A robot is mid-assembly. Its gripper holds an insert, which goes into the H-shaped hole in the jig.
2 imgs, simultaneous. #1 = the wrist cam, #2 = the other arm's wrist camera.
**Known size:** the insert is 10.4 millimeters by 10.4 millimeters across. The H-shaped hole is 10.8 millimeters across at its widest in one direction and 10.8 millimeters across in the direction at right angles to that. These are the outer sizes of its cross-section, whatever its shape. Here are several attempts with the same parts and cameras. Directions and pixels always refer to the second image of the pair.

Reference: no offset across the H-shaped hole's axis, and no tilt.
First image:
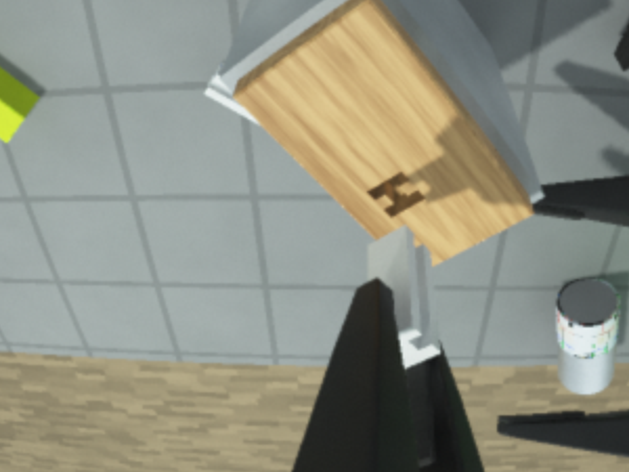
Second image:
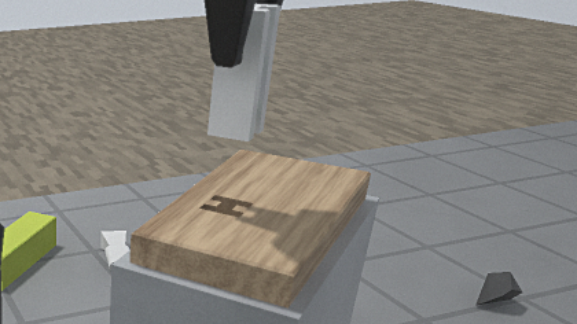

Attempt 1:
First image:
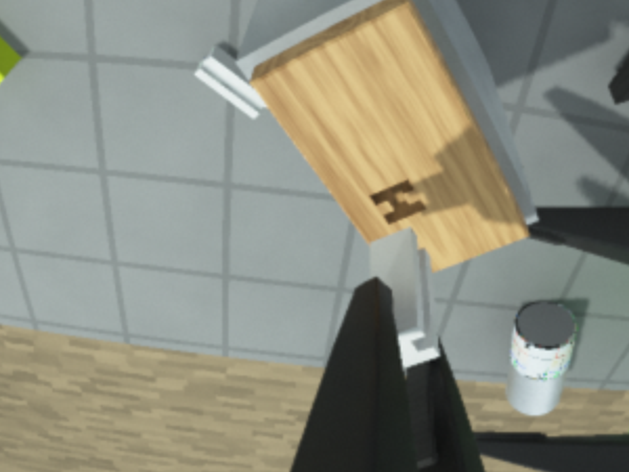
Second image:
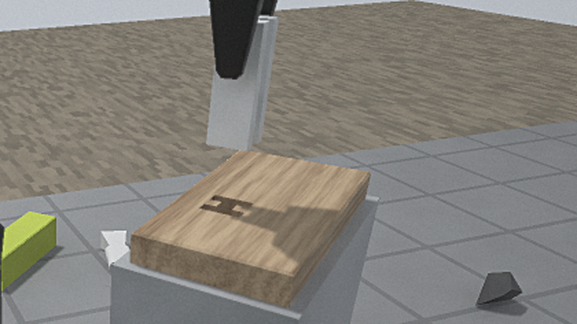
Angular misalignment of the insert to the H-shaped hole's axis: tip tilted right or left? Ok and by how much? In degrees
0 deg
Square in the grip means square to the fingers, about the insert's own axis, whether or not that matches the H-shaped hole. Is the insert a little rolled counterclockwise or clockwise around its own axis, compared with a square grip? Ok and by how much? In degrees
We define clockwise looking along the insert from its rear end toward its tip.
Clockwise, 8 deg
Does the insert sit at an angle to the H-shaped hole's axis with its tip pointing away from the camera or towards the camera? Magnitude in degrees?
Towards, 1 deg
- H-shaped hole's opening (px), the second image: [226, 205]
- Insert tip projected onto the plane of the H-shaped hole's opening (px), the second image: [226, 205]
